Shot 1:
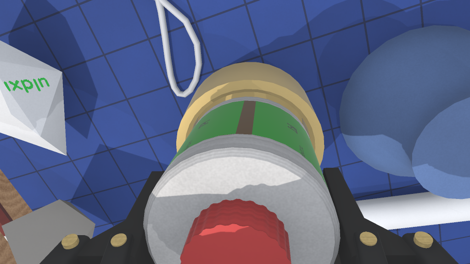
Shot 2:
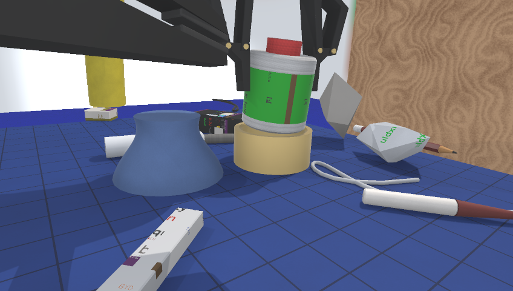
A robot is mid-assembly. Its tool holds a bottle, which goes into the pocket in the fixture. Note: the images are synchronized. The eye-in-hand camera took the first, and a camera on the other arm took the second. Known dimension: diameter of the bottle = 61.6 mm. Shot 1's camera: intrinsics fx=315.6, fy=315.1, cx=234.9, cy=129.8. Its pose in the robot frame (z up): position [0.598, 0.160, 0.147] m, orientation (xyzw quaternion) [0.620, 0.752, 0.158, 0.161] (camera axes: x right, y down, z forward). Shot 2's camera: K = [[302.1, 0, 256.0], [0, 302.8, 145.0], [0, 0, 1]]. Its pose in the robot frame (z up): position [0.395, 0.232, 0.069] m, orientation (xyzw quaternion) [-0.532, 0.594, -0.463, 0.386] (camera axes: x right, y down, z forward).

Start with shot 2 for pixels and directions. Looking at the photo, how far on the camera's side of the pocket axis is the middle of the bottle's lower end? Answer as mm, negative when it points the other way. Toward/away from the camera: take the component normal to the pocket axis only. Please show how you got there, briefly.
Shot 2: leading end at (273, 123), pocket at (273, 127)
Shot 1: leading end at (249, 155), pocket at (249, 151)
Let g be the gap along the axis, d the offset away from shot 2's camera, and s the offset to the right in shot 2
s ≈ -0.2 mm
In shot 2 it looks 3.6 mm out along the axis: 0.98 g + 0.21 d = 3.6
In shot 1 it looks 2.2 mm out along the axis: 0.49 g + 0.8 d - 0.33 s = 2.2
Solving: g = 3.6 mm, d = 0.5 mm
=> -0.5
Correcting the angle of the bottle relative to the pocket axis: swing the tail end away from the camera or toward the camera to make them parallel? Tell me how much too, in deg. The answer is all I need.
Away, 5 degrees
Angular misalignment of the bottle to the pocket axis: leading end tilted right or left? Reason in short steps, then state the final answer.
Leading end at (273, 123)
50 mm back along its center line: (280, 71)
If it were straight, that would be at (275, 70)
The difference has a component of 4.6 px right
At about 1.09 px/mm, that's 4.6 / 1.09 = 4.2 mm
Its tail end leans asin(4.2 / 50) = 5° that way, so its leading end points left
=> Left
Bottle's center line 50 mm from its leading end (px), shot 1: (242, 212)
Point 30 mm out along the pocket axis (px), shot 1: (248, 185)
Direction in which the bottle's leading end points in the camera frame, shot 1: [0.09, -0.33, 0.94]
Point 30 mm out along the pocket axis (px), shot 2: (274, 96)
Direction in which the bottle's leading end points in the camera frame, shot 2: [-0.11, 0.93, 0.36]
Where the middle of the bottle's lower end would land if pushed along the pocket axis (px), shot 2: (272, 127)
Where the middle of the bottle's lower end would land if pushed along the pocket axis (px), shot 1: (249, 151)
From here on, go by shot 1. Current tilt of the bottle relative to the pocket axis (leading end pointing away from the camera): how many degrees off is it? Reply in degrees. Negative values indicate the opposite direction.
+6
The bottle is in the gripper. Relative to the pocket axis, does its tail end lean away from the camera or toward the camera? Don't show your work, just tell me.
Toward
